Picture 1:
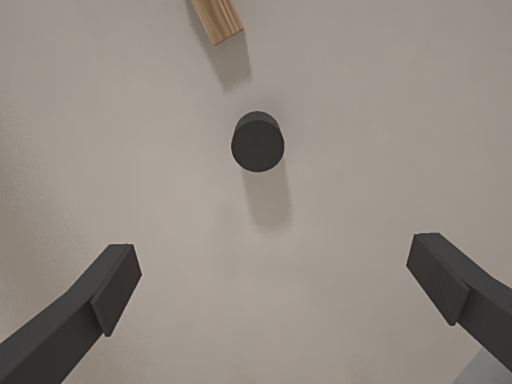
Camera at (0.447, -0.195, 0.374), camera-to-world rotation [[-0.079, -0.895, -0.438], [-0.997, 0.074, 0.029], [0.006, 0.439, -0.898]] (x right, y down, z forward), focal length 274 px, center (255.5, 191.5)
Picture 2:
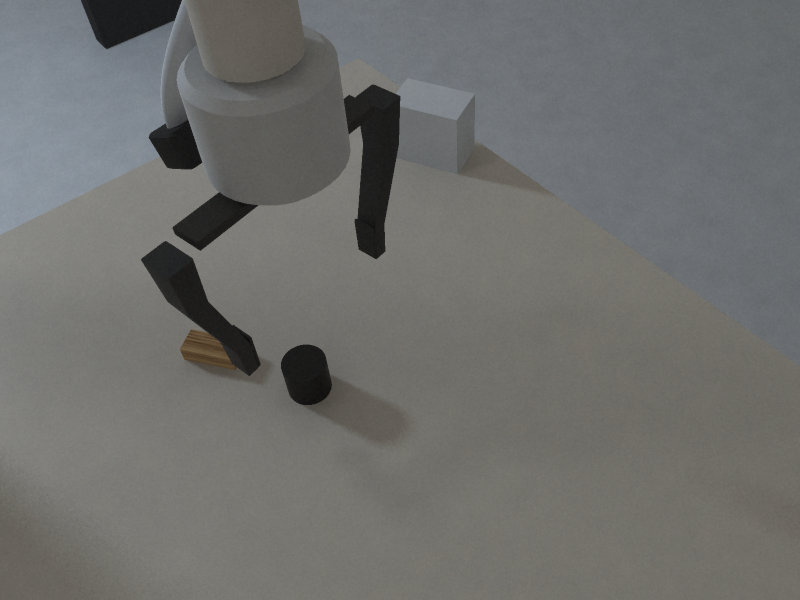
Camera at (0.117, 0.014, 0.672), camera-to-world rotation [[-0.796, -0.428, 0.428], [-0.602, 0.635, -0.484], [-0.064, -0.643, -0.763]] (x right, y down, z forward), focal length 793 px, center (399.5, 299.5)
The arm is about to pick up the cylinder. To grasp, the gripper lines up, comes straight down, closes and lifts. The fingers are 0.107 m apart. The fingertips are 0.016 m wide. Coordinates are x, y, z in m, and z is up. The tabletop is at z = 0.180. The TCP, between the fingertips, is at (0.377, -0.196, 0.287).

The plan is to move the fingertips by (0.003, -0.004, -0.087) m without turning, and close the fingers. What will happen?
A finger catches its edge, and pushes it aside.

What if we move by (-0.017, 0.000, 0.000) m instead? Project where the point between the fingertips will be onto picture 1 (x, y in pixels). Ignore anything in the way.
(275, 286)

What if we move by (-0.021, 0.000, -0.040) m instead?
(271, 238)

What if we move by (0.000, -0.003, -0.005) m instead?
(280, 246)

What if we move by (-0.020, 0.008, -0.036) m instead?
(255, 241)

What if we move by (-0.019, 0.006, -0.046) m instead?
(259, 230)

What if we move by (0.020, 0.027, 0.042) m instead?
(160, 312)

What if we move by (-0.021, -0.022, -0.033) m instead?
(311, 243)

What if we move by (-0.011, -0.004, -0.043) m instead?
(275, 220)
